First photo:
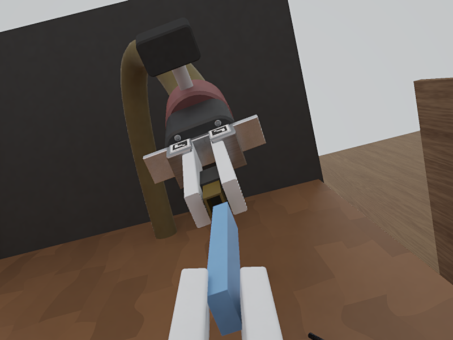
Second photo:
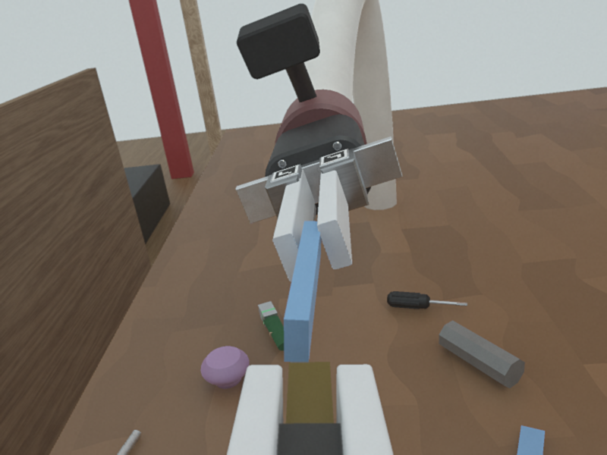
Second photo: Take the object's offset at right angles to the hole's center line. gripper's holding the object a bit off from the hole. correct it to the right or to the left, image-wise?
to the right
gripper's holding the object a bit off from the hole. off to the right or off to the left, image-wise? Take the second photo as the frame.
to the left
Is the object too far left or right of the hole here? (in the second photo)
left
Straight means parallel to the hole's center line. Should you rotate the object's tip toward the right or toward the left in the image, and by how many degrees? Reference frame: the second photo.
Toward the right, 4.1°
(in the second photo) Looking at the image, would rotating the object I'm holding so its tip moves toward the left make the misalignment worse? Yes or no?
Yes
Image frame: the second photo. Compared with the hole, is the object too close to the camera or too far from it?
Too close
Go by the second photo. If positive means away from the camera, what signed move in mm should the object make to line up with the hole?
+1.5 mm
